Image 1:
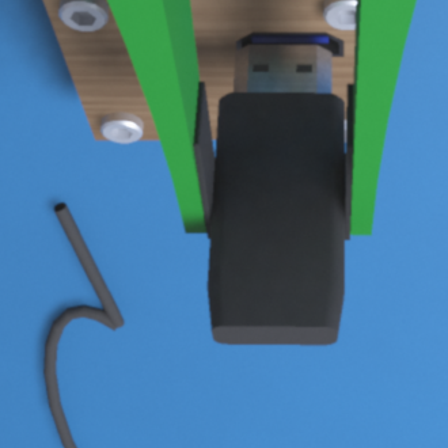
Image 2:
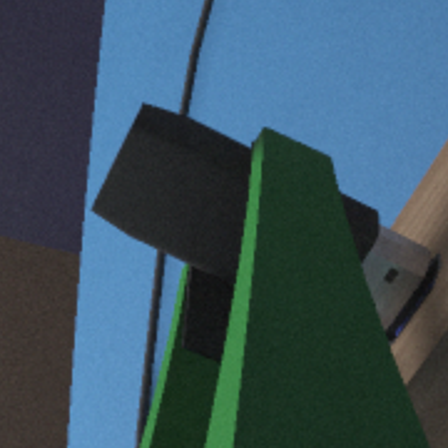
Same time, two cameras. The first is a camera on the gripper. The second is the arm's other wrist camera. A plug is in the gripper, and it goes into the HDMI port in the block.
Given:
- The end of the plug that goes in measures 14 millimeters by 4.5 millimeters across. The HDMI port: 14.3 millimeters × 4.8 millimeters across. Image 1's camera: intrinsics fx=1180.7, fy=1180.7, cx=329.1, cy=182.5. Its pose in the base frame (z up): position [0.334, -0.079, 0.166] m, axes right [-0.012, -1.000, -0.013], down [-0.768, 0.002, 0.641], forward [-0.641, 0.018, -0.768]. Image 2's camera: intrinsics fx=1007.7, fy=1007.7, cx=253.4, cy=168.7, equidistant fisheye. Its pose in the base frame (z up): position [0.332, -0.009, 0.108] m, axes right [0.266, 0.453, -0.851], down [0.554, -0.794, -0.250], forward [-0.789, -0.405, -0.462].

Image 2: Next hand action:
Move the plug 1 mm down in the image. Then push it straight in.
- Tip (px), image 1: (283,52)
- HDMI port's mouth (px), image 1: (290,44)
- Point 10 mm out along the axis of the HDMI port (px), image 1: (288,102)
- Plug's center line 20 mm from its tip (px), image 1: (279,172)
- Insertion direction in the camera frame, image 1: [0.01, -0.88, 0.48]
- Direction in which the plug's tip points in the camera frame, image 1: [0.01, -0.88, 0.48]
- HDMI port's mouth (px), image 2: (411,304)
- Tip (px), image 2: (405,295)
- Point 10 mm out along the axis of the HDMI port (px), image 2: (348,275)
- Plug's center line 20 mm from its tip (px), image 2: (277,234)
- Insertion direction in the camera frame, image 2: [0.89, 0.44, 0.14]
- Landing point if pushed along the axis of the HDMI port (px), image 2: (414,300)
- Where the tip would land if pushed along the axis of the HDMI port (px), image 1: (284,44)
